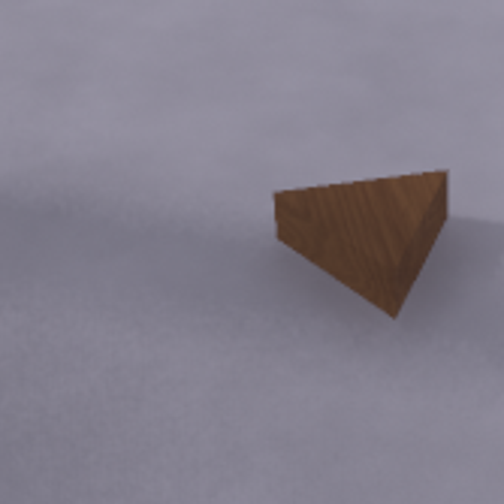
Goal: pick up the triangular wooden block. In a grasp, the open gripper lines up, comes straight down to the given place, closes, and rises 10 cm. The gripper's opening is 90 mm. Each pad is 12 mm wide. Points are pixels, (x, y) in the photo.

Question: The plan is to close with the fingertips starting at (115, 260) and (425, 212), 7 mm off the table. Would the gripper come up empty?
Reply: Yes
